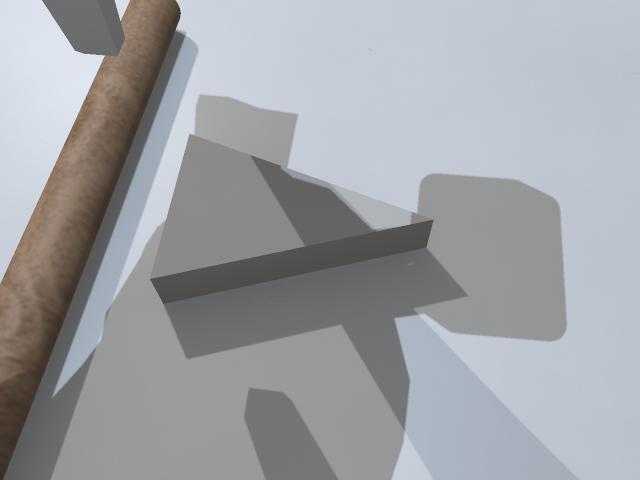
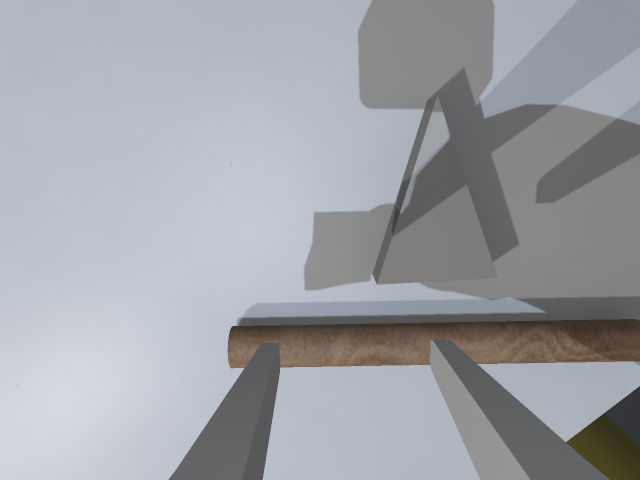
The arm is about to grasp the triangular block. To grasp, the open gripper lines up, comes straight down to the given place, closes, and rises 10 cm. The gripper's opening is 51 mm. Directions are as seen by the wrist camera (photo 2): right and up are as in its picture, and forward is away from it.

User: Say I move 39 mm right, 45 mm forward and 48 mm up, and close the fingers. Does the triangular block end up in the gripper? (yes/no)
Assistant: yes
